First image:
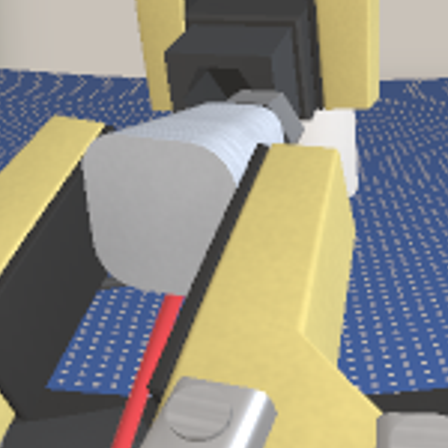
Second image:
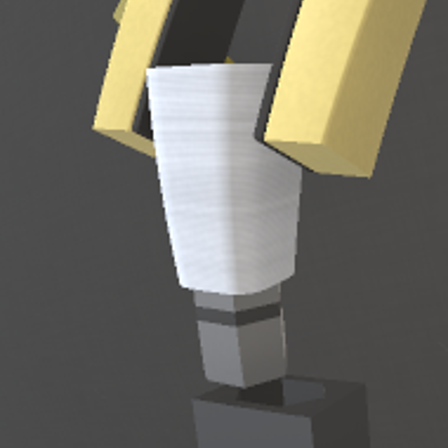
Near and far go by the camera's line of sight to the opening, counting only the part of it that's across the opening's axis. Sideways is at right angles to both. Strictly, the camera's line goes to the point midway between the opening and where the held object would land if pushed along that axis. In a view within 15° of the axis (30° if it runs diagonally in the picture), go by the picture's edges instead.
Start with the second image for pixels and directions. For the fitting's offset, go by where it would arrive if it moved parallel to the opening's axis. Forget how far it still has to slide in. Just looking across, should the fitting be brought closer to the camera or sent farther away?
closer
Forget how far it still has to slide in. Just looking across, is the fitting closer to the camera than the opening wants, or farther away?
farther away
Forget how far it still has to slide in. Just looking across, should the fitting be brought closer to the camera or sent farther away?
closer
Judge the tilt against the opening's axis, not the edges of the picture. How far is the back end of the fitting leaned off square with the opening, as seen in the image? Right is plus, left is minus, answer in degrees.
-3°
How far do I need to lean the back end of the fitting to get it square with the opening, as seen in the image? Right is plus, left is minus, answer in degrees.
3°
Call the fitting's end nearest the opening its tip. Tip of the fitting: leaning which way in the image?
Right
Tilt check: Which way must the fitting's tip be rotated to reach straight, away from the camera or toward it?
The tip must be rotated 9° toward the camera.
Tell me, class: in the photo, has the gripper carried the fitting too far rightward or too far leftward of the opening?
It has carried it too far leftward.
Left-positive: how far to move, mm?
-4 mm
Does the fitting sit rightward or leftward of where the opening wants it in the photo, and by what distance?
Leftward, 4 mm
